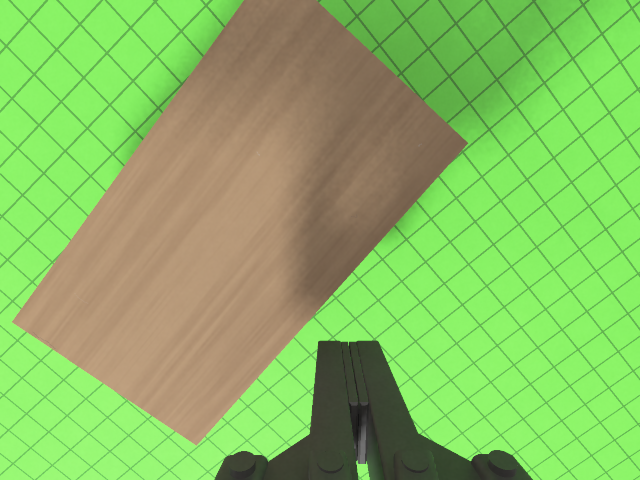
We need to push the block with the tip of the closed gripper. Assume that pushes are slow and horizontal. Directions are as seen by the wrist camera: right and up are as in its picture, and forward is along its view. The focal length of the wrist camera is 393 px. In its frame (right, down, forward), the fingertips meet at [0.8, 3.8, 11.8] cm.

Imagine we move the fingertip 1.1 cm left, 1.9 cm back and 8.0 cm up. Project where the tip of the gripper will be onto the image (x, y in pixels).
[308, 72]

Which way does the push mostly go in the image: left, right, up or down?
up

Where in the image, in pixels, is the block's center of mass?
[247, 217]

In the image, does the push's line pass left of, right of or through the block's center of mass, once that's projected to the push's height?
Right of it

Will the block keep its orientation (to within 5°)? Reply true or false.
false

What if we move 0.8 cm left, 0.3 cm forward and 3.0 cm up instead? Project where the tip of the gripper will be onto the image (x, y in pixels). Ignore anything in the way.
[320, 263]

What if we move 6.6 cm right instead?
[569, 365]

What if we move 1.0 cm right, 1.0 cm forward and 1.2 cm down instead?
[376, 393]
